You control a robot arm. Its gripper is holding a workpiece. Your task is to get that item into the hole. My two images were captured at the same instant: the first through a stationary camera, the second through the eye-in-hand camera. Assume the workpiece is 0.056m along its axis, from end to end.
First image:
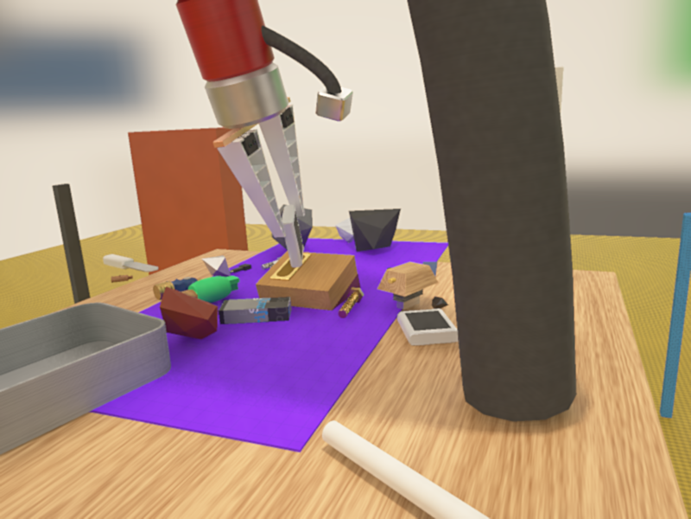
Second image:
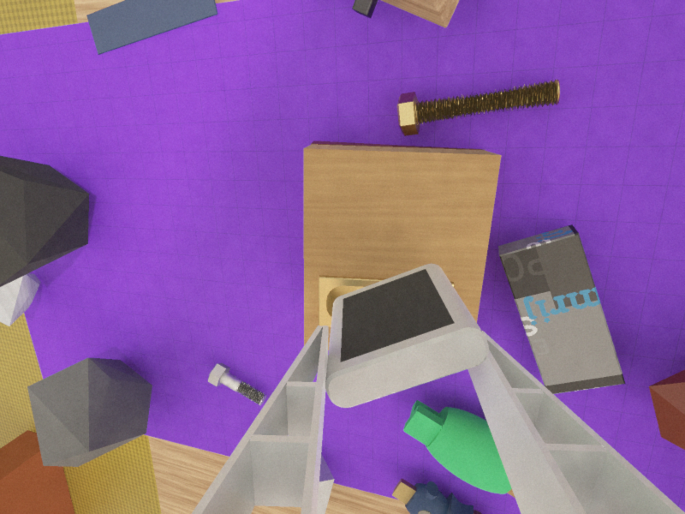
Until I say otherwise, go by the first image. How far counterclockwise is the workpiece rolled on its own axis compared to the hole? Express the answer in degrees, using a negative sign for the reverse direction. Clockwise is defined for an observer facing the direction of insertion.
24

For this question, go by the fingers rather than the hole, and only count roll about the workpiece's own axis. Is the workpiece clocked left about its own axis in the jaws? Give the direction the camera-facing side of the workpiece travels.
no

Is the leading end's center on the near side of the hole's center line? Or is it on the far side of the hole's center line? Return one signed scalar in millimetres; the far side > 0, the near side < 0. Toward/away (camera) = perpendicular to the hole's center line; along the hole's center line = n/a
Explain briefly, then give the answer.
The first image: leading end at [297, 257], hole at [291, 265]
The second image: leading end at [388, 292], hole at [384, 306]
Let g be the gap along the axis, d the offset away from the first image's camera, and s the offset to the right in the first image
s ≈ 9.5 mm
In the first image it looks 7.3 mm out along the axis: 0.88 g + 0.47 d = 7.3
In the second image it looks 1.8 mm across the axis (right is positive): -0.9 d - 0.43 s = 1.8
Solving: g = 11.8 mm, d = -6.5 mm
Answer: -6.5

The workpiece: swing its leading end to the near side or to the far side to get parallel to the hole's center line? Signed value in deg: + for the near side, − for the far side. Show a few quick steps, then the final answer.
If it were straight, the workpiece would be seen about 63° from end-on
It's seen about 60° from end-on
Its back end leans 63 - 60 = 3° to the near side, so its leading end points to the far side
Answer: 3

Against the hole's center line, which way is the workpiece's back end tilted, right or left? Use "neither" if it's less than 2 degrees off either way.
neither
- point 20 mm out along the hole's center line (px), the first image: [287, 250]
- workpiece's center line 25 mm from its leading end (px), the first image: [293, 238]
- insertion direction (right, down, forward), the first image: [0.15, 0.87, 0.48]
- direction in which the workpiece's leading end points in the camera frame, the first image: [0.14, 0.84, 0.52]
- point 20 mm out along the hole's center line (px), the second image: [386, 328]
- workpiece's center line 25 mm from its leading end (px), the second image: [394, 320]
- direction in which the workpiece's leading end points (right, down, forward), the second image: [0.02, -0.29, 0.96]
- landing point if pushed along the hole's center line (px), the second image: [386, 281]
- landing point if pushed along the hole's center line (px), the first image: [299, 266]

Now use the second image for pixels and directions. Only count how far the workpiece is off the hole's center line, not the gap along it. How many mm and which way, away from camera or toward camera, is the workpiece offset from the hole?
11.4 mm toward the camera.

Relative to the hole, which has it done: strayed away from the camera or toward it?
toward
